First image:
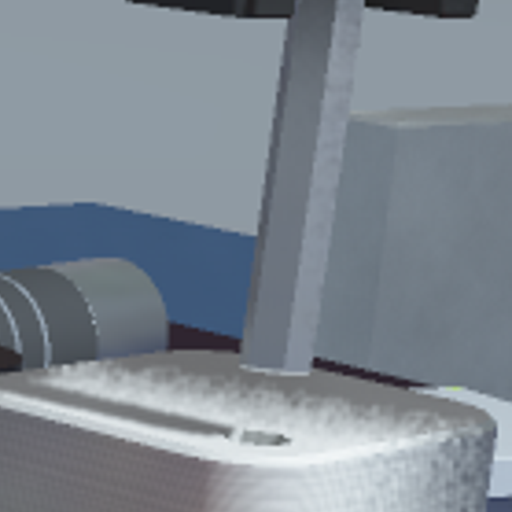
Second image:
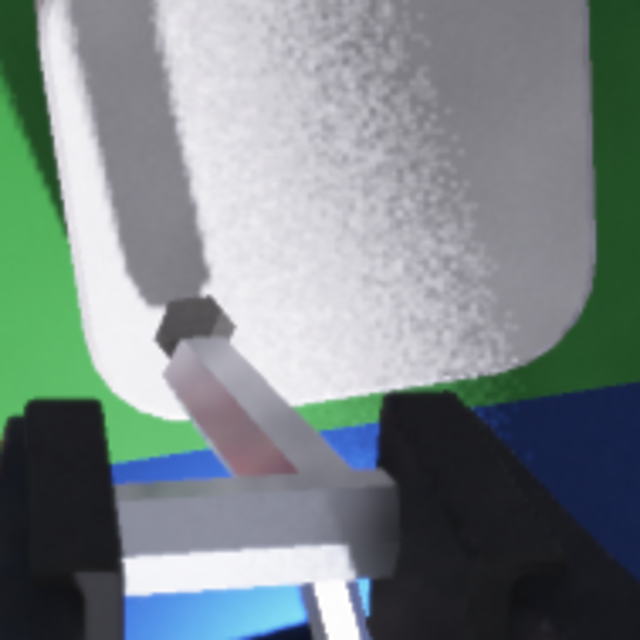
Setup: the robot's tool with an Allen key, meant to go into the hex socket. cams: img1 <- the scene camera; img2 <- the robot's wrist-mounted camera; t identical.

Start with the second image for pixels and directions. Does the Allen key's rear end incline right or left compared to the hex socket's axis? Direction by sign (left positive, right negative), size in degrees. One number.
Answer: -7

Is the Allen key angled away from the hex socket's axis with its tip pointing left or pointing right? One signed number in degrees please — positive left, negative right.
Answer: +7

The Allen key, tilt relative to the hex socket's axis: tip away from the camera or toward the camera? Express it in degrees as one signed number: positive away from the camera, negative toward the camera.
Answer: +2

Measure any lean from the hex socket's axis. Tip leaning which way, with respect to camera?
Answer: Away from the camera.

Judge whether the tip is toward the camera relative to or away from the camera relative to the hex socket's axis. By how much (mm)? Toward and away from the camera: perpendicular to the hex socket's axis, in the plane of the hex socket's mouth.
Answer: Away, 1.5 mm

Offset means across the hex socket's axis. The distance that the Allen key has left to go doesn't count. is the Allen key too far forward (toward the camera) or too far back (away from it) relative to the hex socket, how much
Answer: too far back, 1.5 mm

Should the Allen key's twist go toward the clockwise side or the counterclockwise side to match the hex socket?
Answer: counterclockwise
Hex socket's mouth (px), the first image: [256, 437]
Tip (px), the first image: [273, 372]
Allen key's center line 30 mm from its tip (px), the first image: [311, 108]
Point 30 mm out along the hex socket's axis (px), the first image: [286, 180]
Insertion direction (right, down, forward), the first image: [-0.05, 0.94, 0.34]
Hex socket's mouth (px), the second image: [194, 333]
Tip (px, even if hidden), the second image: [201, 372]
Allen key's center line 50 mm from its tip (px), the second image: [337, 530]
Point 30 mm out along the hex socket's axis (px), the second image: [225, 432]
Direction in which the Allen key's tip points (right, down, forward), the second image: [-0.14, -0.35, 0.92]
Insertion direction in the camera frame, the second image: [-0.03, -0.43, 0.90]
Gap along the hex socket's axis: 8.1 mm
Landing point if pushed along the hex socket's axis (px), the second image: [194, 347]
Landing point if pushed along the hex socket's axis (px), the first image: [265, 440]
